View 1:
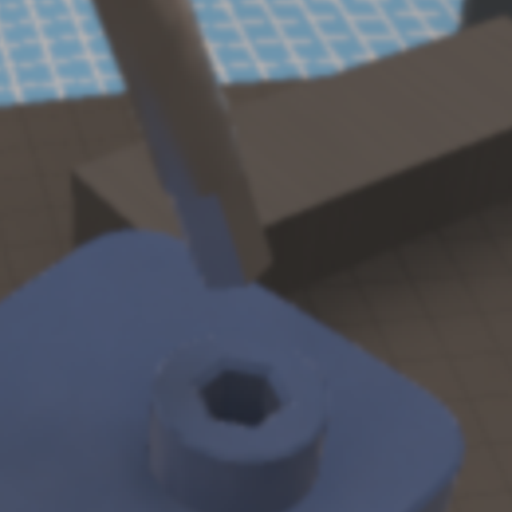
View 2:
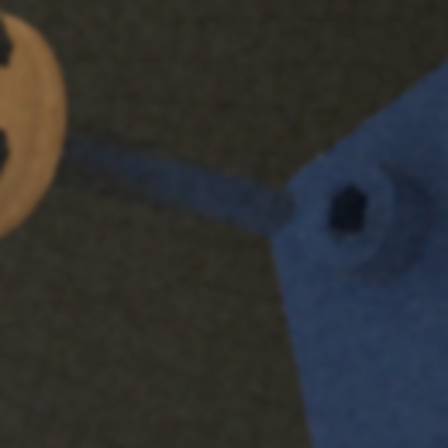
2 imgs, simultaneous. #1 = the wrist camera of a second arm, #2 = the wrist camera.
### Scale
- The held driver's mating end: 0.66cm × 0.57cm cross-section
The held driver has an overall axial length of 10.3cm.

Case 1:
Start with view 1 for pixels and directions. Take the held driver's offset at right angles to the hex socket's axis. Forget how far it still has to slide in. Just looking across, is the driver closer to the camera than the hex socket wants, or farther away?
farther away
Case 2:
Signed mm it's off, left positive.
1.6 mm
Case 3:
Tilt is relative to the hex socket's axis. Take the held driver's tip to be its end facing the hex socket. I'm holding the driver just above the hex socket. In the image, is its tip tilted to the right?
Yes
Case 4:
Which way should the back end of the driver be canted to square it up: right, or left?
It should be canted right.
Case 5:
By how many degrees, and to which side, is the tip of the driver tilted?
17° to the right
